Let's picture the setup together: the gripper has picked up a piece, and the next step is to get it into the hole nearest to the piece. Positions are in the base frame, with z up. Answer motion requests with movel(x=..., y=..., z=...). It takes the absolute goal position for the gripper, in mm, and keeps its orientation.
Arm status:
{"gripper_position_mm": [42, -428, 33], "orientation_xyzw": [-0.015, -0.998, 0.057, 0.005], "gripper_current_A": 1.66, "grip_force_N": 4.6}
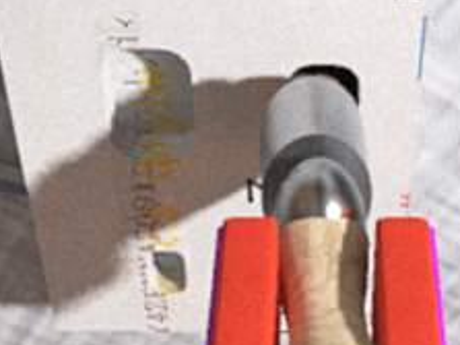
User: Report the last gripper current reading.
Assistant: 1.66 A
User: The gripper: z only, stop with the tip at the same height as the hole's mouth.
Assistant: movel(x=42, y=-428, z=27)
